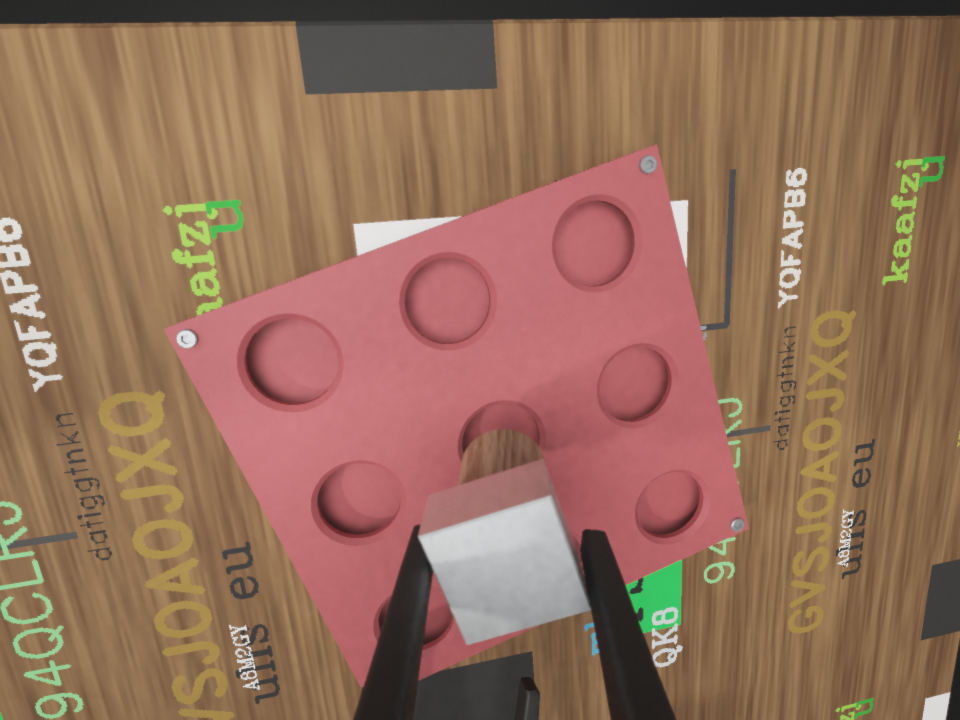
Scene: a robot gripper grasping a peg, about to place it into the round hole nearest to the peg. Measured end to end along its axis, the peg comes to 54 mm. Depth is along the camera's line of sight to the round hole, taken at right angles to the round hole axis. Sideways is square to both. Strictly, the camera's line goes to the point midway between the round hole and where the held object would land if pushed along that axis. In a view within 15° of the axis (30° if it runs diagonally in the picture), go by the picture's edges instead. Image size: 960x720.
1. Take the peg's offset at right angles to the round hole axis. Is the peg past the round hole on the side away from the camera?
No
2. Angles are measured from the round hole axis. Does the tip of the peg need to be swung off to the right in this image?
No.
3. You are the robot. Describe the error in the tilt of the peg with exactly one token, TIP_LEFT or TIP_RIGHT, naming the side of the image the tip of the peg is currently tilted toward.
TIP_RIGHT
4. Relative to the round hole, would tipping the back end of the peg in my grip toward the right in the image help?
Yes
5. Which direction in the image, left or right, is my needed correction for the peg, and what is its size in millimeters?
Right, 4.1 mm
